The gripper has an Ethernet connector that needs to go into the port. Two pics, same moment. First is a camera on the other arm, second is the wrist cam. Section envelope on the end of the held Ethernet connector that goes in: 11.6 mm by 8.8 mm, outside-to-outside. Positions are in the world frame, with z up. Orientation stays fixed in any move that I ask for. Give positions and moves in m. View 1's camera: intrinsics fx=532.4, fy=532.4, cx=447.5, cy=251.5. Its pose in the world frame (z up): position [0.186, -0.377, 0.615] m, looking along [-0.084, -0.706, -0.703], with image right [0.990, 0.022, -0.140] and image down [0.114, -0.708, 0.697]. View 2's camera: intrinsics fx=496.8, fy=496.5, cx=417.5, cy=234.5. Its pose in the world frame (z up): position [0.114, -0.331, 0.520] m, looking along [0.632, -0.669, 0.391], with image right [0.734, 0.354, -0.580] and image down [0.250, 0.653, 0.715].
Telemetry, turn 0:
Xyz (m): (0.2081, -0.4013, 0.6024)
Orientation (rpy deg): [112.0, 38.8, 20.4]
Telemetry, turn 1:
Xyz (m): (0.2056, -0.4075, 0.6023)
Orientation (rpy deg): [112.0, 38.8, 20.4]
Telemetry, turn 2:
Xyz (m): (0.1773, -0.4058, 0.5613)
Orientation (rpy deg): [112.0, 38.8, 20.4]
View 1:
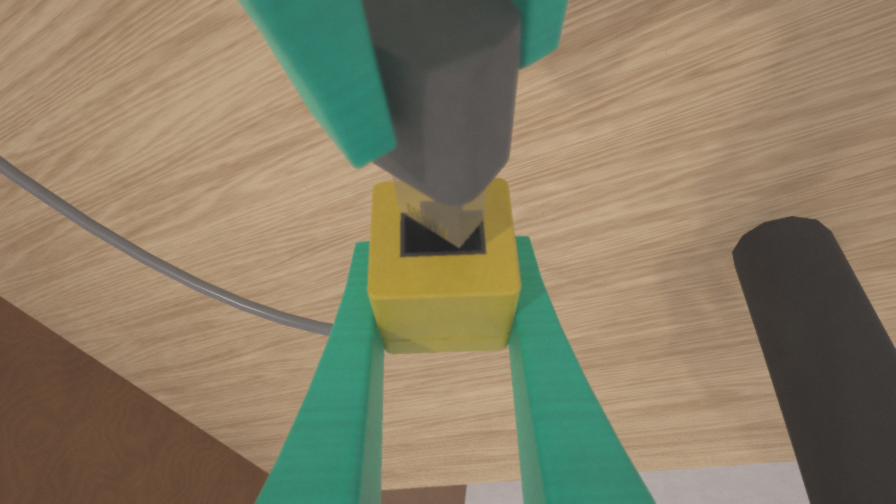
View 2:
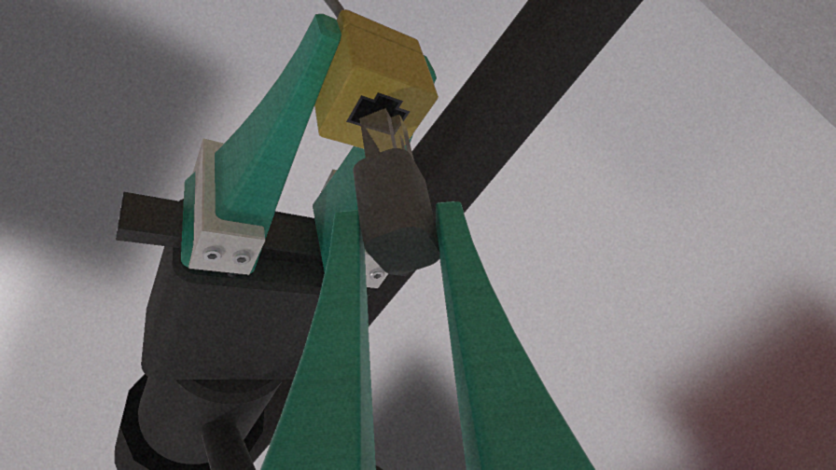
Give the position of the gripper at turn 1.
(0.2056, -0.4075, 0.6023)

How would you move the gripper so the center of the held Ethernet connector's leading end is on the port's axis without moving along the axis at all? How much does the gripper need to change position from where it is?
(0.0000, -0.0001, 0.0002)

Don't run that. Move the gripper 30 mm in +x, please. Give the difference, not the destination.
(0.0300, 0.0000, 0.0000)
